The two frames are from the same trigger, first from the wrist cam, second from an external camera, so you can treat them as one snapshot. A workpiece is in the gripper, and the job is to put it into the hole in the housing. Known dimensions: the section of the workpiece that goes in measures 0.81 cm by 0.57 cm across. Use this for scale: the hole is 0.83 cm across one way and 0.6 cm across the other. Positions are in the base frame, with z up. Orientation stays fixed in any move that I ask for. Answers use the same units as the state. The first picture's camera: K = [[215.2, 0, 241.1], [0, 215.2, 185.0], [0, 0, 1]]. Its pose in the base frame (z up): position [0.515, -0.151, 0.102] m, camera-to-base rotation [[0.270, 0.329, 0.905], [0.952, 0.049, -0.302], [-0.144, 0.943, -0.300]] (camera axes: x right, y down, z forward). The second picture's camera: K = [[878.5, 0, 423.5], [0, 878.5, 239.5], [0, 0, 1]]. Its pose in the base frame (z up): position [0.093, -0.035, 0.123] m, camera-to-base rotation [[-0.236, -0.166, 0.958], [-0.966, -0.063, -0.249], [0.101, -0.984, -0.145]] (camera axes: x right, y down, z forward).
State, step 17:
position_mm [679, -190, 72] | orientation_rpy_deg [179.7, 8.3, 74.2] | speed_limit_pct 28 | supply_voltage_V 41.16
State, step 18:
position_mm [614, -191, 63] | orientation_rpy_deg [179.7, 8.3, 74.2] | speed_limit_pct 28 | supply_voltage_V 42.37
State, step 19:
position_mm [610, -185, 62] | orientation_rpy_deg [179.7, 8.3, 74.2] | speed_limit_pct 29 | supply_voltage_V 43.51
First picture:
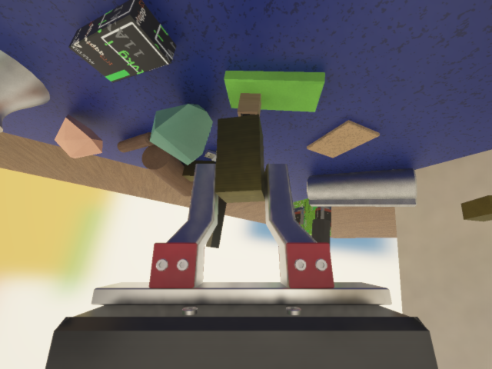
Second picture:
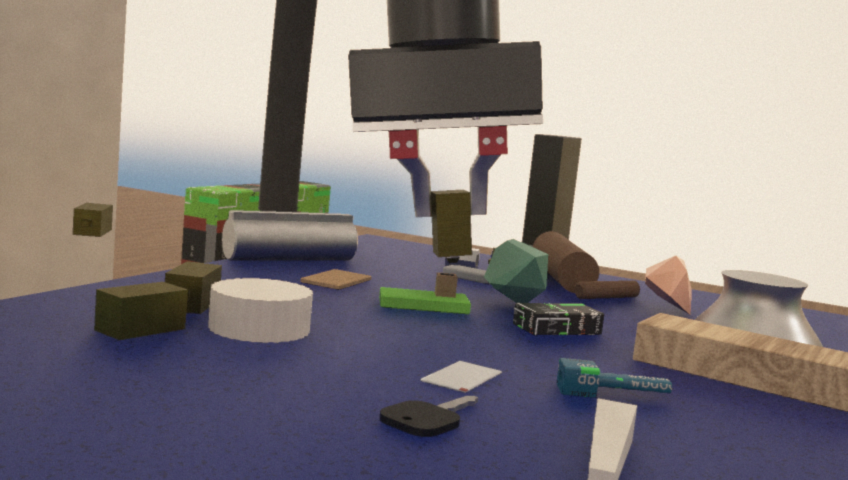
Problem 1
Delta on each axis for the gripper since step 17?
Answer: [-69, 5, -10]
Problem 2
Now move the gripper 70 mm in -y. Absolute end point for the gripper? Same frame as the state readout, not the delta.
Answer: [610, -255, 62]
